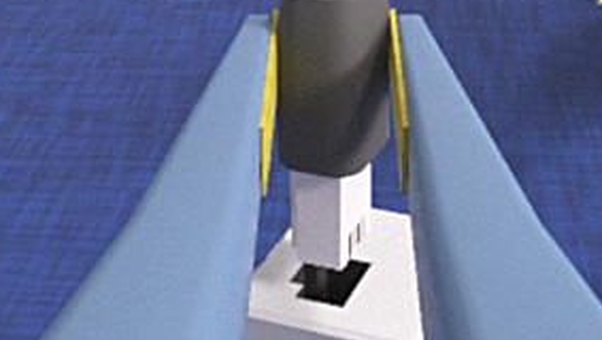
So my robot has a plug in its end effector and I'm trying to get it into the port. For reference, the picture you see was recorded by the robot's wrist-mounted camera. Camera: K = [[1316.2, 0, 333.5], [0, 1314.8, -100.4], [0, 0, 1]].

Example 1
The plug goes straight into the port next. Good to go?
Yes. It's lined up and straight, so push it straight in.

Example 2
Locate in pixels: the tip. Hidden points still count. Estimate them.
[333, 246]

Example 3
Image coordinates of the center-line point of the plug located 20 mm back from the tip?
[333, 117]

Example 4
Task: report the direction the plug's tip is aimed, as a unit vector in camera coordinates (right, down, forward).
[0.00, 0.96, 0.27]

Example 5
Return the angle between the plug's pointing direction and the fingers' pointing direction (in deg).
90°

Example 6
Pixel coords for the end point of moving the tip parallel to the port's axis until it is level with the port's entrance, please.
[334, 280]

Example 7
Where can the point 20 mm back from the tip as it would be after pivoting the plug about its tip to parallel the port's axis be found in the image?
[333, 117]

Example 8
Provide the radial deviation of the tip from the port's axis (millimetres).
0.2 mm
